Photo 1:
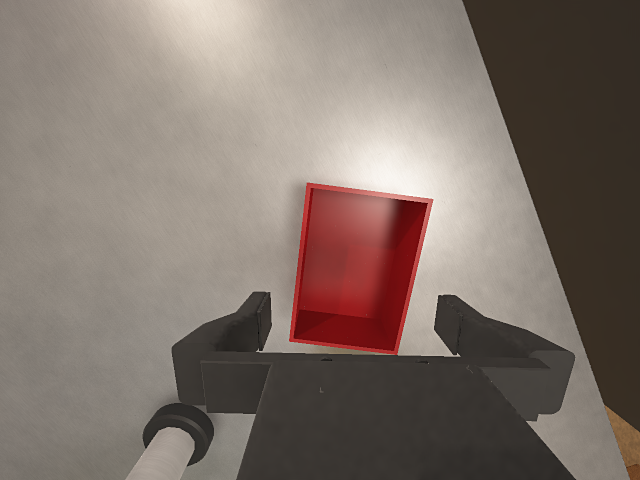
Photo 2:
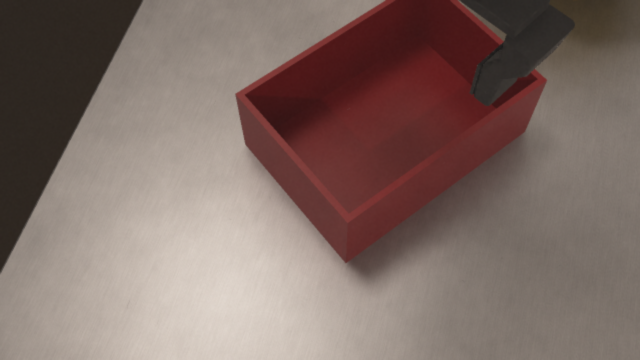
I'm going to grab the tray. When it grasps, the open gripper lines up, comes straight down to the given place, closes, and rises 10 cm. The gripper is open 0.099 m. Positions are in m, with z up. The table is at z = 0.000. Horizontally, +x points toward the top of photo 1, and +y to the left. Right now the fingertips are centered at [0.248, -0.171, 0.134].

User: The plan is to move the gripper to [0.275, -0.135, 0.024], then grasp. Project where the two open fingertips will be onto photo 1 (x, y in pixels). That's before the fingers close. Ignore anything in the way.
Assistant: [258, 231] and [354, 232]

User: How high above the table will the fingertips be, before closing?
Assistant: 0.024 m

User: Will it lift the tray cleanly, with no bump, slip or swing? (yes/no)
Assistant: yes
